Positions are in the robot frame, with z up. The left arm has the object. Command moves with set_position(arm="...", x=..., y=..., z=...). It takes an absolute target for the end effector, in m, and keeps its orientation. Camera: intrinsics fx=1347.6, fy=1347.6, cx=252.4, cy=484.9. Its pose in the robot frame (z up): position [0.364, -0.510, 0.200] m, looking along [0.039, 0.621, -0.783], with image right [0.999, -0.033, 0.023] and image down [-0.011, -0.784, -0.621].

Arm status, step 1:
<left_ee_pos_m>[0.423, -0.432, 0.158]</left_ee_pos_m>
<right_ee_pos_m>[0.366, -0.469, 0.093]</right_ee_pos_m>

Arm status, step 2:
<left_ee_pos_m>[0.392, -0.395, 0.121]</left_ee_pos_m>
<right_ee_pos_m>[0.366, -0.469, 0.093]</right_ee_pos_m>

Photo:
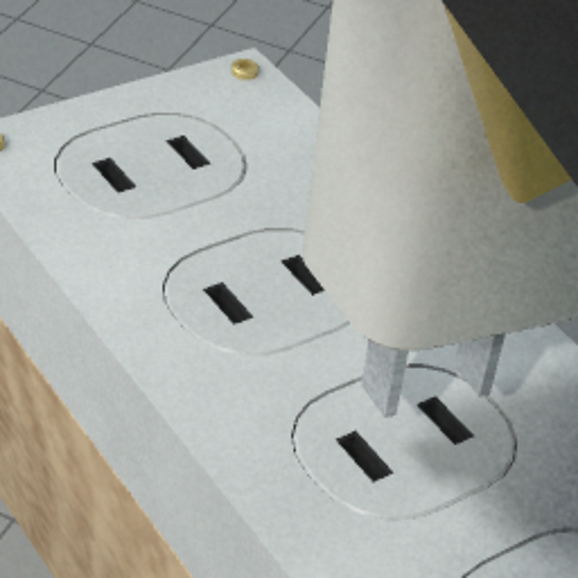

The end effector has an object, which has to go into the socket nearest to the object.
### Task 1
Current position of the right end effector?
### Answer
[0.366, -0.469, 0.093]

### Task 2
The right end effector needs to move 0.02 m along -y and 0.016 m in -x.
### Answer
set_position(arm="right", x=0.350, y=-0.489, z=0.093)
